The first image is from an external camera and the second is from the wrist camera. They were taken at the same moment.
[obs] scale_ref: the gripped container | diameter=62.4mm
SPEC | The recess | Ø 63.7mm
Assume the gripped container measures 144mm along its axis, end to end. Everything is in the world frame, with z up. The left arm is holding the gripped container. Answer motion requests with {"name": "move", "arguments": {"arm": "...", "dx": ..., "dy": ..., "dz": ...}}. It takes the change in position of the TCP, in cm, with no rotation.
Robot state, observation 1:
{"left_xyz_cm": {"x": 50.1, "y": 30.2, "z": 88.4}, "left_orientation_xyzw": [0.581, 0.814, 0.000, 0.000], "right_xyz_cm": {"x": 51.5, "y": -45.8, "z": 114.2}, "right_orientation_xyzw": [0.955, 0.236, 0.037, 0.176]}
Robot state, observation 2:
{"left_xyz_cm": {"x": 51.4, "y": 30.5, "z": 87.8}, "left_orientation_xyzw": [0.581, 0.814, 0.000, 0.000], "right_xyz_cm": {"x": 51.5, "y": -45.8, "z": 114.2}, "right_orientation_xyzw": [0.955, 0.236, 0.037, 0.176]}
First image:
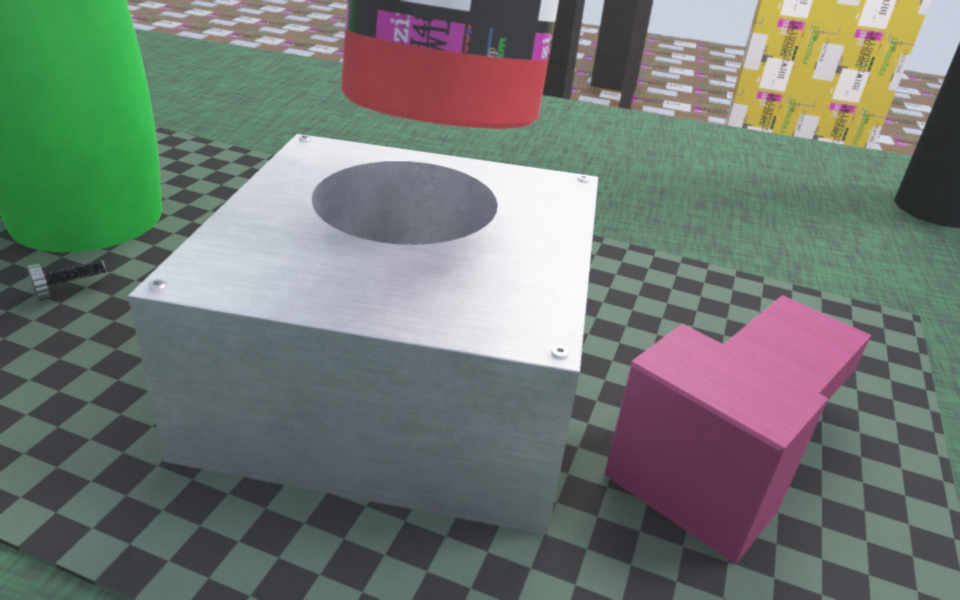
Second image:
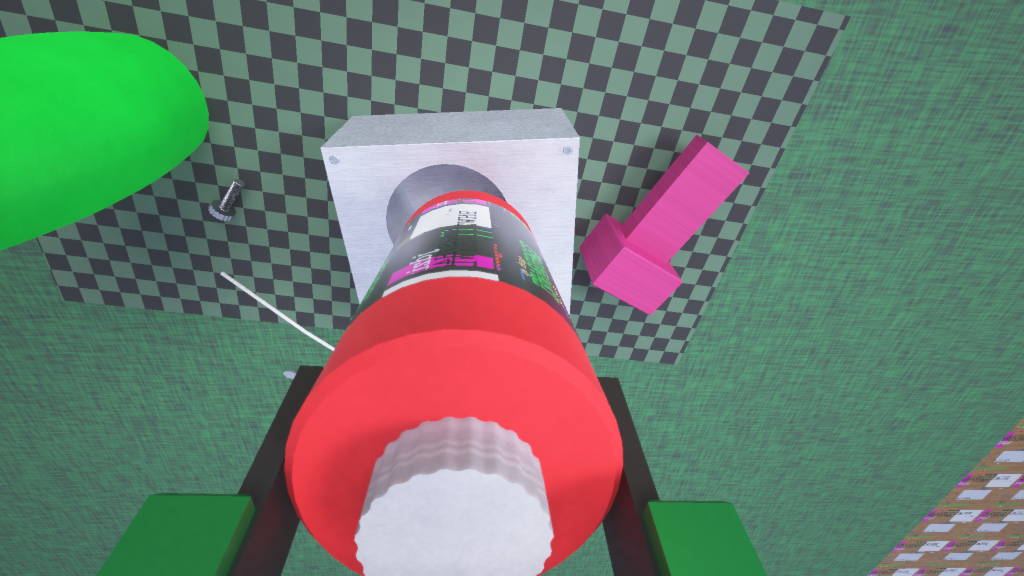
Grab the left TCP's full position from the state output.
{"x": 51.4, "y": 30.5, "z": 87.8}
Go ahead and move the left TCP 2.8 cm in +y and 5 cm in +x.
{"name": "move", "arguments": {"arm": "left", "dx": 5.0, "dy": 2.8, "dz": 0.0}}
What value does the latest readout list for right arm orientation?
[0.955, 0.236, 0.037, 0.176]
